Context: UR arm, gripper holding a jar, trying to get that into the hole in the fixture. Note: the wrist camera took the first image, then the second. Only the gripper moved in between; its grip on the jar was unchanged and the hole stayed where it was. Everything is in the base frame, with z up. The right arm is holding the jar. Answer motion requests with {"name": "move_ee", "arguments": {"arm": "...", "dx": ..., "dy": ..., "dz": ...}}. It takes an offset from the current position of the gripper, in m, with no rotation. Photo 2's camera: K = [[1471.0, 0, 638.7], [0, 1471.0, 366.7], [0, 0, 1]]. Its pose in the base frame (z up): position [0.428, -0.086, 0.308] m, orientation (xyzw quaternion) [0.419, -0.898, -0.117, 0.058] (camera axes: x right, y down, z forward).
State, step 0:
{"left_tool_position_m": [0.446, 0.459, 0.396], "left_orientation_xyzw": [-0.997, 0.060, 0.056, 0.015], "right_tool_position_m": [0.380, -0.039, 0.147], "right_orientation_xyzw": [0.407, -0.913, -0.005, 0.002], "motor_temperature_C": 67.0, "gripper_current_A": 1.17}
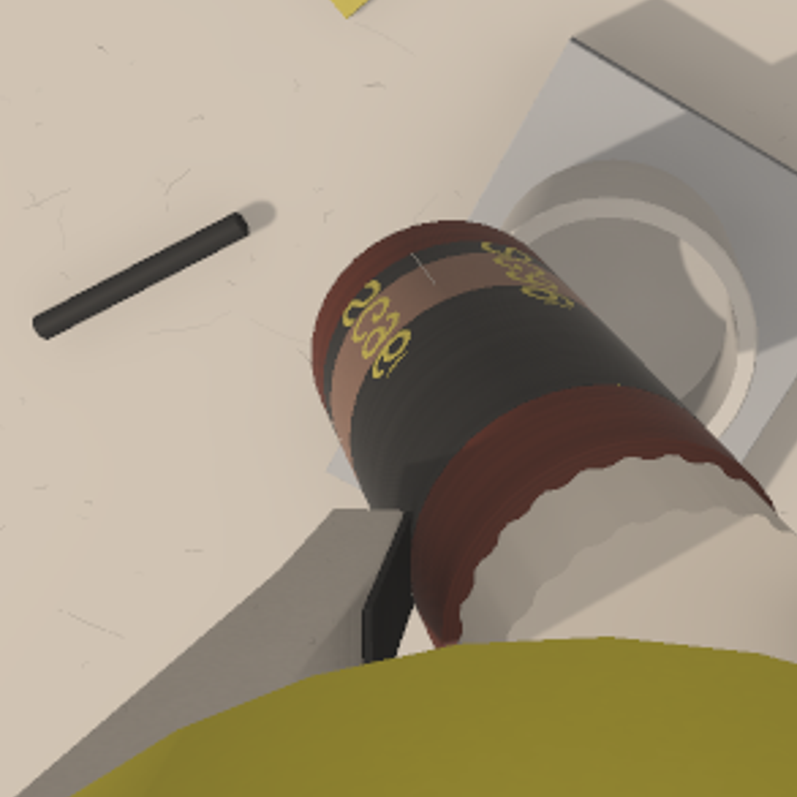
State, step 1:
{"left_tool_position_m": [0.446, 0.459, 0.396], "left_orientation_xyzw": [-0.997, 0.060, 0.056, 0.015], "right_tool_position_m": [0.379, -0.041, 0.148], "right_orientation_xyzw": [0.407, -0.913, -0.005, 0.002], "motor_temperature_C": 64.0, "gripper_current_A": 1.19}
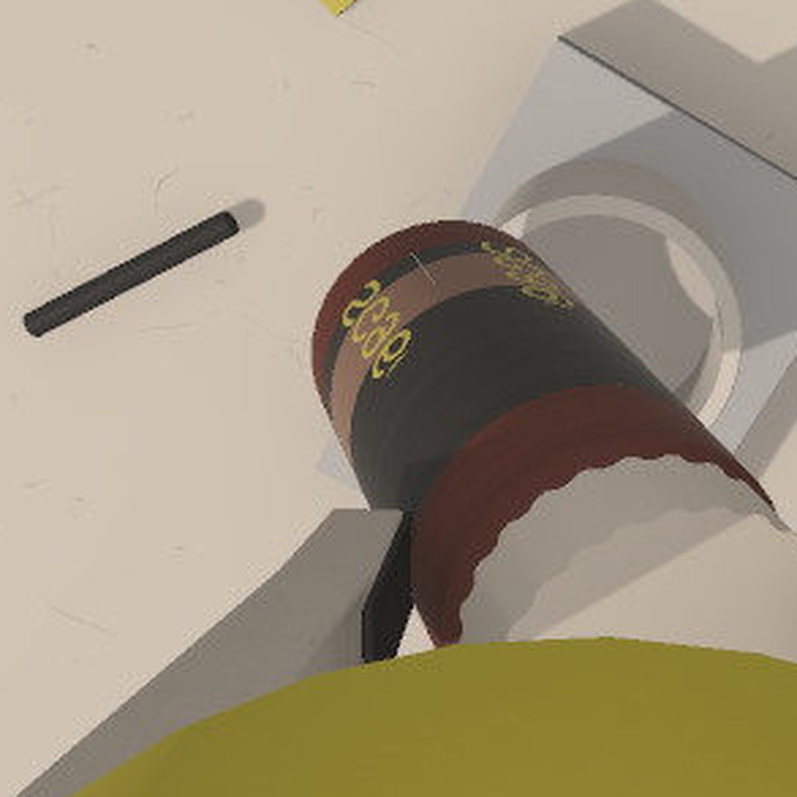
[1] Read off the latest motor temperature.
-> 64.0 C
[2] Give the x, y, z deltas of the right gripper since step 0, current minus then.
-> [-0.001, -0.002, 0.001]
